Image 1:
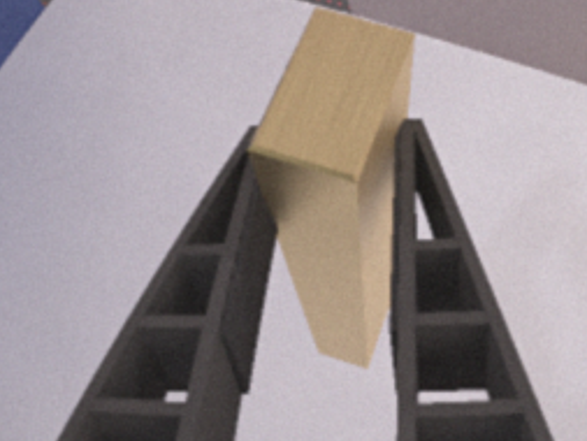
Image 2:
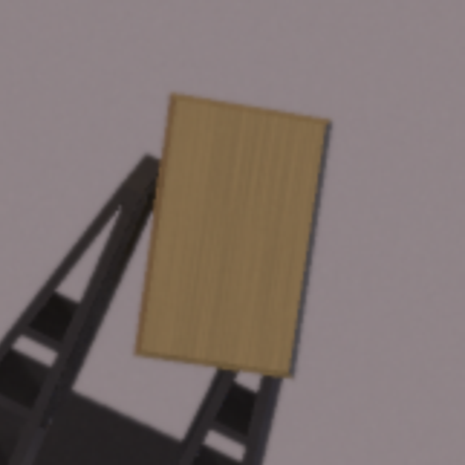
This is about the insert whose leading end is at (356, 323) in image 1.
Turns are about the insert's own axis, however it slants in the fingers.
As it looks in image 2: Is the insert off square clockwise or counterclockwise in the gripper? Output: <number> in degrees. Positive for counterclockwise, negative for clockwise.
18
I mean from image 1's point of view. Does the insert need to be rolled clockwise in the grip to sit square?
No
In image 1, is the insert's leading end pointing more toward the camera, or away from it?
Away
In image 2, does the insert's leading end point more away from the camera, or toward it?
Toward
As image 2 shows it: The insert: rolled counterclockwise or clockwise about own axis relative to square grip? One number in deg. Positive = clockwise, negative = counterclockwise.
-18
